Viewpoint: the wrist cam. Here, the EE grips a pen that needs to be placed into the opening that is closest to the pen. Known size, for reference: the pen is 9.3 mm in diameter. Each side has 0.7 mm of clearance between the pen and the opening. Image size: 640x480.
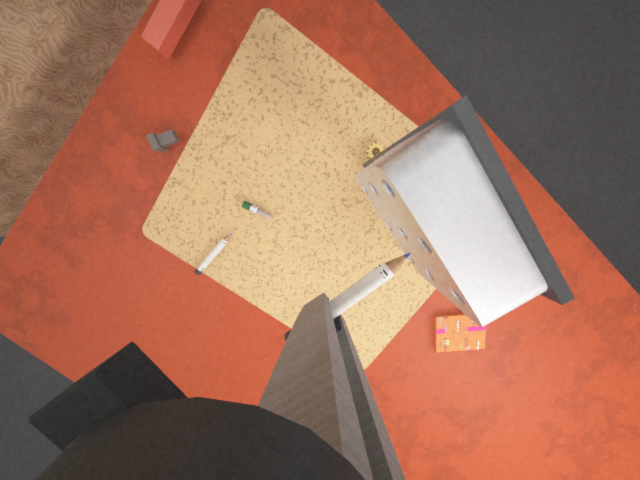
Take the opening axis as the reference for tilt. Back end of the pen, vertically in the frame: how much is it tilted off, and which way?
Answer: 3°, down

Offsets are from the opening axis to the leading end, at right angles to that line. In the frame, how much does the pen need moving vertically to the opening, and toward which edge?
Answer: 1 mm, toward the bottom edge
